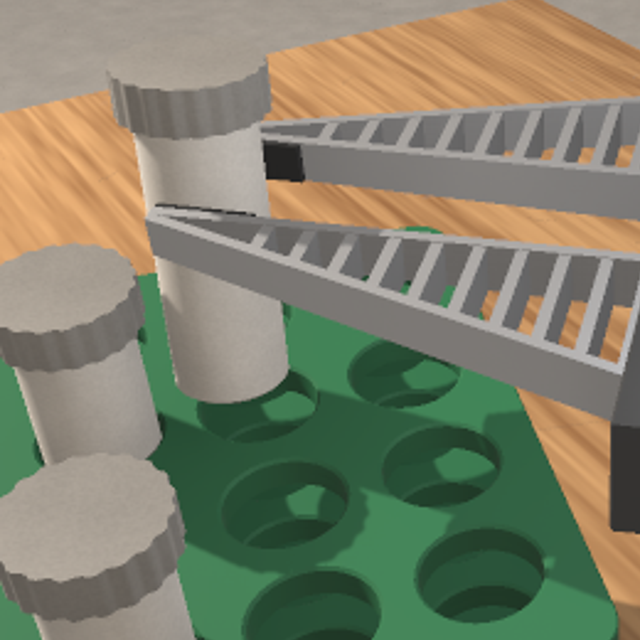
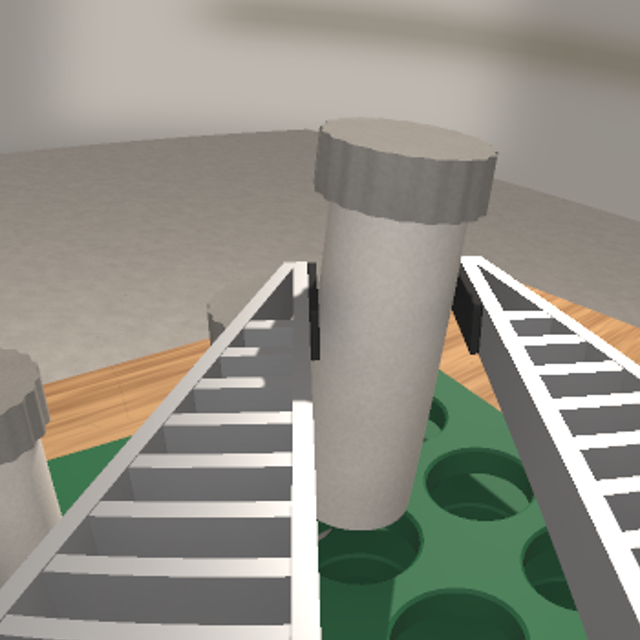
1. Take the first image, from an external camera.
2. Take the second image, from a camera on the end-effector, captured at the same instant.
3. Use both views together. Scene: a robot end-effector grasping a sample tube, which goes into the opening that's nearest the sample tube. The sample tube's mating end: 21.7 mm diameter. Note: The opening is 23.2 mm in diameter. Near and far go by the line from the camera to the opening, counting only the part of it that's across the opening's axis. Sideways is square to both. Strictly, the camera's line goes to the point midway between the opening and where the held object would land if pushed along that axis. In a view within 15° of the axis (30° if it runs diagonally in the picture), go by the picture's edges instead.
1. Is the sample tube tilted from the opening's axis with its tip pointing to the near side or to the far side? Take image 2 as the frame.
Near side

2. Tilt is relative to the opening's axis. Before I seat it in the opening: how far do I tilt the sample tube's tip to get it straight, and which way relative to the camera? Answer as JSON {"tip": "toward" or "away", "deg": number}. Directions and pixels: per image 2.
{"tip": "away", "deg": 2}

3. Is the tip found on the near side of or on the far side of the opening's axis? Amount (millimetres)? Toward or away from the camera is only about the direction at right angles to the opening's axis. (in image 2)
3.5 mm to the far side

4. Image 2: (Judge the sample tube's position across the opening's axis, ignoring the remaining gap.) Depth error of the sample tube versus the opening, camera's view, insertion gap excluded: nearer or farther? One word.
farther

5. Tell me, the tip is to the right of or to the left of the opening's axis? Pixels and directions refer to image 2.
Left

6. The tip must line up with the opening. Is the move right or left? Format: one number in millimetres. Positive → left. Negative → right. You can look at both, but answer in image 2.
-1.8

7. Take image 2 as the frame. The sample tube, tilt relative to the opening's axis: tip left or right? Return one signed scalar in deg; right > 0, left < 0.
-7
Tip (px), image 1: [233, 376]
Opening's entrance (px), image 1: [259, 401]
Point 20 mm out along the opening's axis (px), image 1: [244, 327]
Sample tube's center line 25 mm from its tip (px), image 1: [217, 269]
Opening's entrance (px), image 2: [359, 538]
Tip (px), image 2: [351, 495]
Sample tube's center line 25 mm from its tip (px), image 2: [370, 384]
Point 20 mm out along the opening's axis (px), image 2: [361, 456]
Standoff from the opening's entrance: 7.8 mm
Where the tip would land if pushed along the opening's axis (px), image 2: [350, 525]
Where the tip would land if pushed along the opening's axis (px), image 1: [239, 404]

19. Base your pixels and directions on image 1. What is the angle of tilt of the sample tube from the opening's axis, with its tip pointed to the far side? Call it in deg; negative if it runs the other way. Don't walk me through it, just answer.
-7

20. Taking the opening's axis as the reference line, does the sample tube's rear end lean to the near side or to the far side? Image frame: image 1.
Far side
